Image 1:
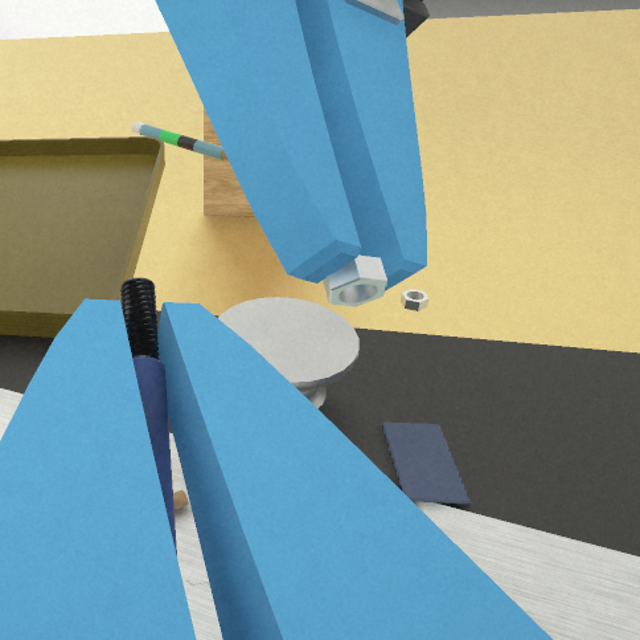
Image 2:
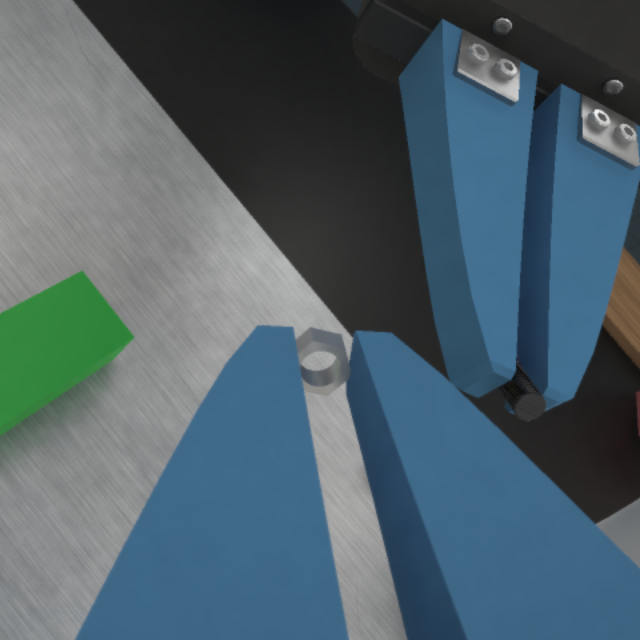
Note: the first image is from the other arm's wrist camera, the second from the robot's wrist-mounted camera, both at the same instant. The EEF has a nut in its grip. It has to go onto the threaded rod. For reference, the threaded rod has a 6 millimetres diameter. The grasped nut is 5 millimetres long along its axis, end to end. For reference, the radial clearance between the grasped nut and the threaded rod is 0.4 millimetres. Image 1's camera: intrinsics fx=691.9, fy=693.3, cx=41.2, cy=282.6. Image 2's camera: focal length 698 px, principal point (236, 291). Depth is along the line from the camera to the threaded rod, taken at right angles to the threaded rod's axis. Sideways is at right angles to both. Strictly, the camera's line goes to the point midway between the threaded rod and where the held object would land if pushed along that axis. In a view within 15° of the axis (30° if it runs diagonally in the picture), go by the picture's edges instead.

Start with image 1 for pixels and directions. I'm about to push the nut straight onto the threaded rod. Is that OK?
No. Tilt the nut's rear end 2° right, pivoting on its leading end. Shift the nut 36.8 mm left and 19.9 mm toward the camera. Then guide it straight on.
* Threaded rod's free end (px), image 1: (137, 285)
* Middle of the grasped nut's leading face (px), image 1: (357, 293)
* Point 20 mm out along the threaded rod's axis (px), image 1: (133, 191)
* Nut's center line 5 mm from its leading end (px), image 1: (351, 270)
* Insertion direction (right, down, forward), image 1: [-0.03, 0.87, -0.50]
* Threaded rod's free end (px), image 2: (530, 407)
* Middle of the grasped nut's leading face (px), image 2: (317, 353)
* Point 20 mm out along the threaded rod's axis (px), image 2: (577, 476)
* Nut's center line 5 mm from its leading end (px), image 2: (320, 368)
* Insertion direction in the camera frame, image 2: [0.02, -0.39, 0.92]
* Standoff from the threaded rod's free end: 3.5 mm
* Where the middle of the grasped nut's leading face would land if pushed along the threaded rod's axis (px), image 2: (315, 344)
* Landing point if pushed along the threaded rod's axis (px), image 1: (361, 310)
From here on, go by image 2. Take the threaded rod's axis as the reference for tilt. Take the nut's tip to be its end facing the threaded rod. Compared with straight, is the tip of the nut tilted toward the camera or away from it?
The tip is tilted 2° toward the camera.
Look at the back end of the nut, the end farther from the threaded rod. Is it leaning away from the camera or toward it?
Away
